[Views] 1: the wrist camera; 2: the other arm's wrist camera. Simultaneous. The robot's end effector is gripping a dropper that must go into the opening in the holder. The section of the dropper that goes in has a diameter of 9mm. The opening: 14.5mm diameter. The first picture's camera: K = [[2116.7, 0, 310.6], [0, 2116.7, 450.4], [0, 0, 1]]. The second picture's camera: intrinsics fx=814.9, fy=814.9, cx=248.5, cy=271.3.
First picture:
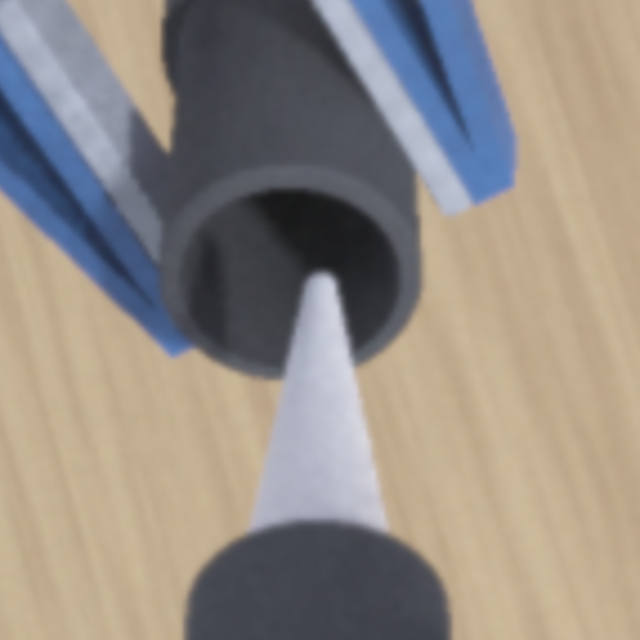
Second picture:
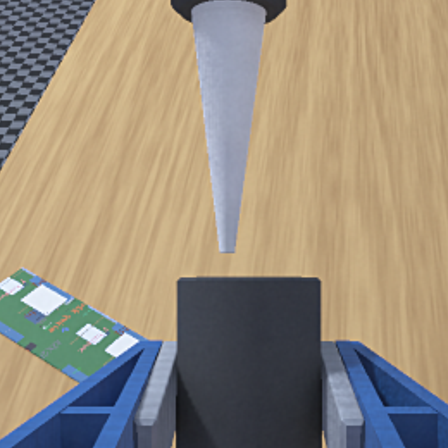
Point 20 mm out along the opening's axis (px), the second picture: [249, 112]
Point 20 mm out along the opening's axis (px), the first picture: [287, 482]
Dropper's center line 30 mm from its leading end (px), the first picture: [317, 619]
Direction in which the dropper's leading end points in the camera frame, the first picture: [0.01, -0.65, 0.76]
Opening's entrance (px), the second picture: [249, 278]
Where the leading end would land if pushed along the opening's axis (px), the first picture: [320, 258]
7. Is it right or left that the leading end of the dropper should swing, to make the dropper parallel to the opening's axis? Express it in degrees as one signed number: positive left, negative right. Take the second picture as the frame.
0
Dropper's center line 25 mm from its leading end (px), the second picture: [228, 44]
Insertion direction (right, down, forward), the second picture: [0.00, 1.00, -0.03]
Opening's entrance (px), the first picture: [290, 281]
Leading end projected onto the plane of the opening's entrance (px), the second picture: [227, 277]
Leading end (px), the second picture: [227, 252]
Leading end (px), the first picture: [320, 285]
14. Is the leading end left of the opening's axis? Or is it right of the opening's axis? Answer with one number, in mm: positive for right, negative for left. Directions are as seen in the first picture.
1.9
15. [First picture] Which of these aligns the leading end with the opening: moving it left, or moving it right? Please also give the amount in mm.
Left, 1.9 mm
